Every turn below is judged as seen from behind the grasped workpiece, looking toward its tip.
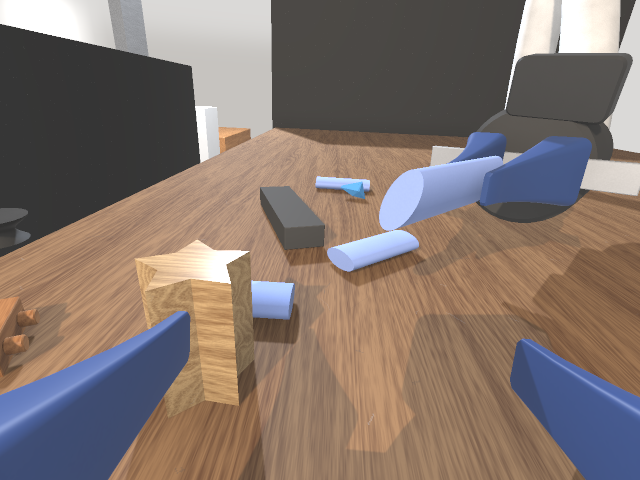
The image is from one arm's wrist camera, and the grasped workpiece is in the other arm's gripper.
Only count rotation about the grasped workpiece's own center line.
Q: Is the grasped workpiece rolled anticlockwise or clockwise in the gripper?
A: Anticlockwise
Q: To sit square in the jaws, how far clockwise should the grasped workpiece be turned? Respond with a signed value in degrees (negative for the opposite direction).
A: 29.4
